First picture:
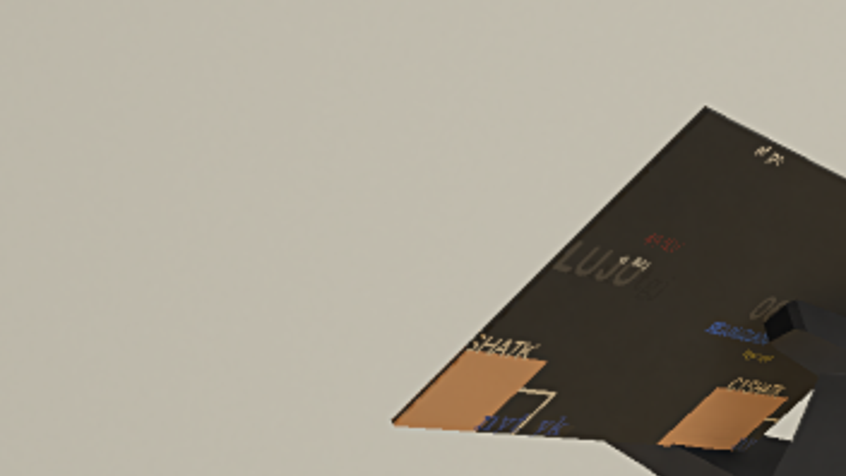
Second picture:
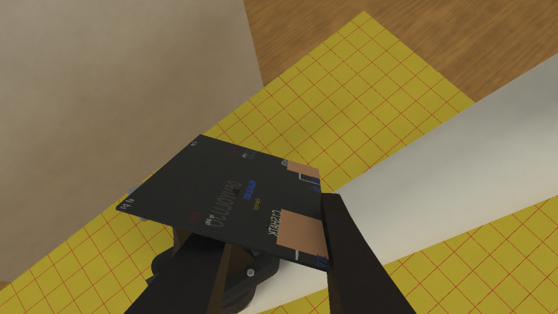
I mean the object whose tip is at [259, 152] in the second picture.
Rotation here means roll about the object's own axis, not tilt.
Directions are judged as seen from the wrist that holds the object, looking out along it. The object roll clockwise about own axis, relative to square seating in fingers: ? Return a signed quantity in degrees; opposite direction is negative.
+13.7

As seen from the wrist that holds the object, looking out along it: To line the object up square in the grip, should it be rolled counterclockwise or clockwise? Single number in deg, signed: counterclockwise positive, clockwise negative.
+13.7

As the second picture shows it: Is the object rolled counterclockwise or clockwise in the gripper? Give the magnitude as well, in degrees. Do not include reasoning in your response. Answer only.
13.7° clockwise

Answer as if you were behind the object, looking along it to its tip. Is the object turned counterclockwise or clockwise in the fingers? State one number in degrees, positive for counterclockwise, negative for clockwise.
-13.7
